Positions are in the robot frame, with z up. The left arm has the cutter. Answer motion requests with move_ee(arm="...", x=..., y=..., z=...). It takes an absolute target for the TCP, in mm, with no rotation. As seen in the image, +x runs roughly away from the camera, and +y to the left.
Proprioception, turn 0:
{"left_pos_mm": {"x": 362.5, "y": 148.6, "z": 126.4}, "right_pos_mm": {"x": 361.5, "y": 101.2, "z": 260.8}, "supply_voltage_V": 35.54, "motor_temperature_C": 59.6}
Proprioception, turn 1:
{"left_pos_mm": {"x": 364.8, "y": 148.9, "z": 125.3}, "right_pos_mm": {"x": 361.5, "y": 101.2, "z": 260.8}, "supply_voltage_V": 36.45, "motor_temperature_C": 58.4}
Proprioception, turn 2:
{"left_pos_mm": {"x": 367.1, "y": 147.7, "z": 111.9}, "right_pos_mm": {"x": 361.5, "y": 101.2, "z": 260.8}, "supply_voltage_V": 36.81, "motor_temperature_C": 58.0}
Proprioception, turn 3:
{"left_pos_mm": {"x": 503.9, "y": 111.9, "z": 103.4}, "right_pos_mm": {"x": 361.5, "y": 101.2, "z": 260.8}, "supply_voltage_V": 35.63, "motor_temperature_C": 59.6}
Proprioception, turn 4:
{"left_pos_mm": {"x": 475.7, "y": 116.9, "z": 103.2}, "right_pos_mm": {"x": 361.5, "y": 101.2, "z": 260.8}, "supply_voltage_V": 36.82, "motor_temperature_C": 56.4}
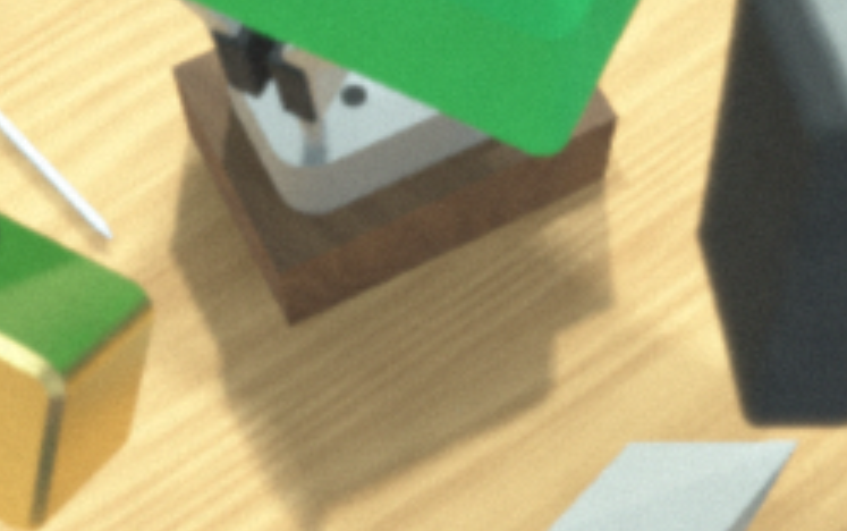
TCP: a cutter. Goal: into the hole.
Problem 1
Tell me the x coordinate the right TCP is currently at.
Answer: 361.5
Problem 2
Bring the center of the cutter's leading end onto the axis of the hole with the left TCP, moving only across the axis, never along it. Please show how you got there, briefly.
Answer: Now at {"x": 475.7, "y": 116.9, "z": 103.2}
Move by {"x": 10.1, "y": -7.6, "z": 0.0}
x: 475.7 + 10.1 = 485.8
y: 116.9 - 7.6 = 109.3
z: 103.2 + 0.0 = 103.2
So: move_ee(arm="left", x=485.8, y=109.3, z=103.2)
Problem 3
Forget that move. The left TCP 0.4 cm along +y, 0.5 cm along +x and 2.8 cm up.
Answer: move_ee(arm="left", x=480.7, y=120.9, z=131.2)
